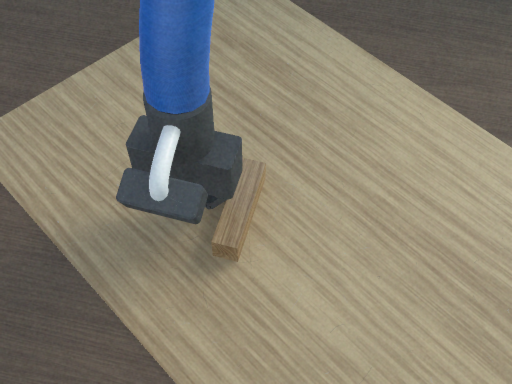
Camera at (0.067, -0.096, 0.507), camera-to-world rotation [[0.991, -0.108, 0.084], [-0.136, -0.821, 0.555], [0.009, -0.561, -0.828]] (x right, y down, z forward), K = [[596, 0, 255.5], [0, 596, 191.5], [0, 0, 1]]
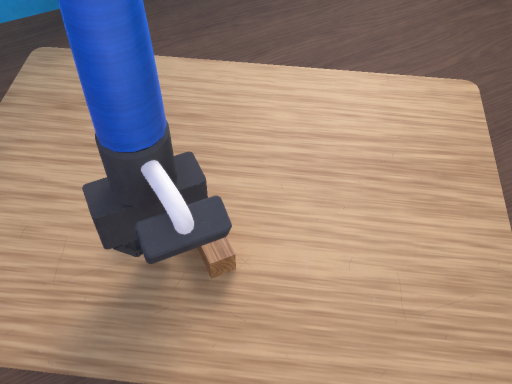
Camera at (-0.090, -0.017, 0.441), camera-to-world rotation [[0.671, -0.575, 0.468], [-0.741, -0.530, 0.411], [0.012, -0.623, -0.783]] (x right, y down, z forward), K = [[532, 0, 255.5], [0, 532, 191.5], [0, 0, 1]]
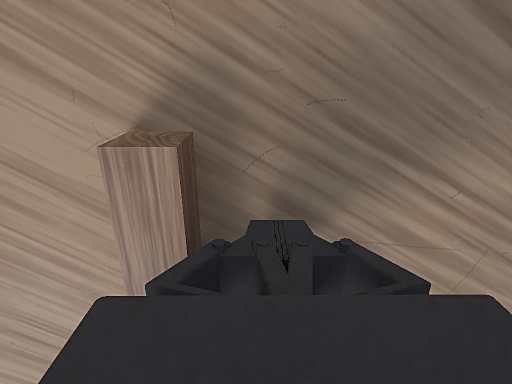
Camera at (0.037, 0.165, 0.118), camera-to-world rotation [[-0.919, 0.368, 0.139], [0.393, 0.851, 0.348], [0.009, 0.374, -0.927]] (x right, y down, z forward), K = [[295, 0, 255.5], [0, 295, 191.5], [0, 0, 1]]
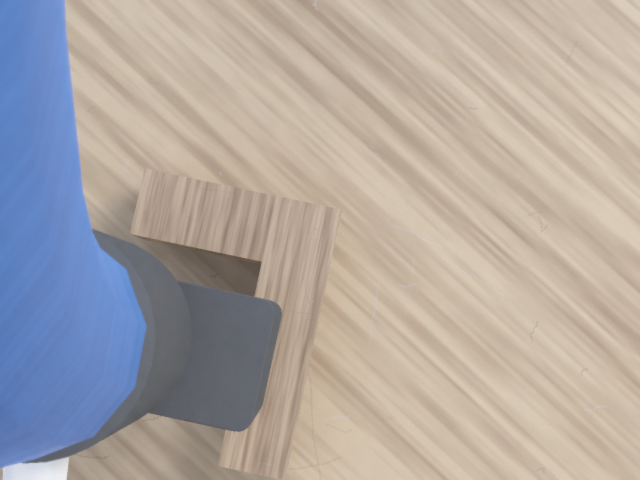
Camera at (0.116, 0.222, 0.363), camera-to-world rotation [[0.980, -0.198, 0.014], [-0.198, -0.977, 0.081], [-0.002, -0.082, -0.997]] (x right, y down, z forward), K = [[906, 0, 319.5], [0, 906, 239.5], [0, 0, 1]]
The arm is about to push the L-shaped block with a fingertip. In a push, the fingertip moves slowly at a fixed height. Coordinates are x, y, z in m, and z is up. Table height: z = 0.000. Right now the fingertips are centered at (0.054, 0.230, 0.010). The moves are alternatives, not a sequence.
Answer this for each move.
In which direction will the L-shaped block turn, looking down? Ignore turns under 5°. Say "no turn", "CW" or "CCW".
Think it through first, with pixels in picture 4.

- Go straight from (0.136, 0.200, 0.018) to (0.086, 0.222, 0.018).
Center of mass: (257, 296)
Path: (384, 360) to (244, 330)
Looking along the push, its line passes 0.014 m left of the center of mass.
Pushing on the left turns it clockwise.
Answer: CW

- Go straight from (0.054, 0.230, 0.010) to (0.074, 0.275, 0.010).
Center of mass: (257, 296)
Path: (161, 327) to (188, 204)
Looking along the push, its line passes 0.034 m left of the center of mass.
Pushing on the left turns it clockwise.
Answer: CW

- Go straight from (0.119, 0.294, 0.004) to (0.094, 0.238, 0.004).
Center of mass: (257, 296)
Path: (293, 137) to (260, 286)
The line of the push goes through the center of mass.
That leaves almost no lever to turn it.
Answer: no turn
